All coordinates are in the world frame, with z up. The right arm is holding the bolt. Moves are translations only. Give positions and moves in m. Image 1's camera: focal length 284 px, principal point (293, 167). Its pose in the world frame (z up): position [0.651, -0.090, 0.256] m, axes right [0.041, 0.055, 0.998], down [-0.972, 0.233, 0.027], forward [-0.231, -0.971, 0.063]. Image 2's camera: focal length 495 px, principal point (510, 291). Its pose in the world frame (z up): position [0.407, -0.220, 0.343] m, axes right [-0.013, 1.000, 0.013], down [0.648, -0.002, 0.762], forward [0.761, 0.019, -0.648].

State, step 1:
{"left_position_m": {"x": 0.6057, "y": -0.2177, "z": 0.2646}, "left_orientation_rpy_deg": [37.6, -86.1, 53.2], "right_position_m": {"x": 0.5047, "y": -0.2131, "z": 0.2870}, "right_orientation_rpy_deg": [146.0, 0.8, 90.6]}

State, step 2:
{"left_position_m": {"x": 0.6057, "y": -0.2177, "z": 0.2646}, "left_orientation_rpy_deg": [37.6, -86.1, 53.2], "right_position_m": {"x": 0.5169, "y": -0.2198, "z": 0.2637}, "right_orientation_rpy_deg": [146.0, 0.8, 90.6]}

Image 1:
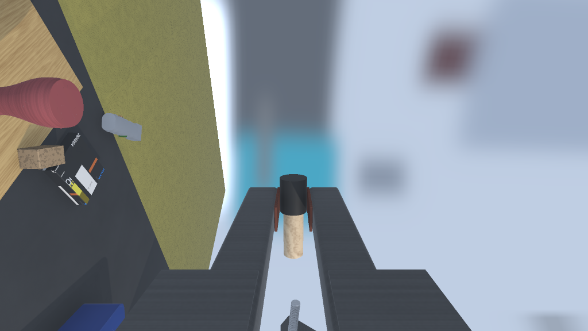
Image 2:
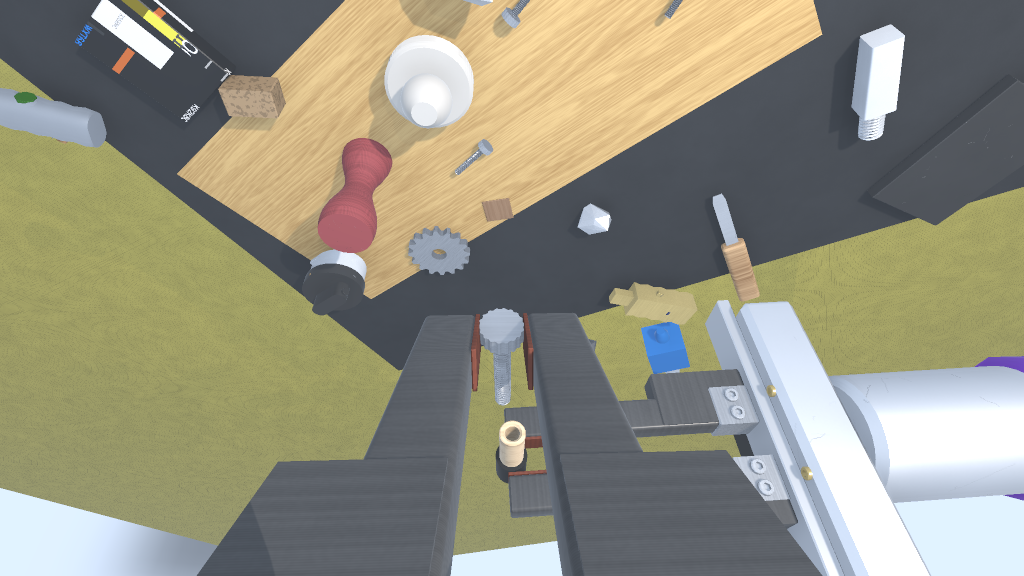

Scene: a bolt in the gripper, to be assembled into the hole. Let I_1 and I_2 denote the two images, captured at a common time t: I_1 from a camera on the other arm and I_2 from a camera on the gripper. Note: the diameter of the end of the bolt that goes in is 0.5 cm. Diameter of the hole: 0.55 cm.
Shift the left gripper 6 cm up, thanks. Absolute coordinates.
{"x": 0.6057, "y": -0.2177, "z": 0.3246}
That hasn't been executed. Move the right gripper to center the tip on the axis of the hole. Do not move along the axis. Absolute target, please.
{"x": 0.5168, "y": -0.2163, "z": 0.2622}
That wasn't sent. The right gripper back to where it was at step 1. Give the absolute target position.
{"x": 0.5047, "y": -0.2131, "z": 0.2870}
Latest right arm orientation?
[146.0, 0.8, 90.6]
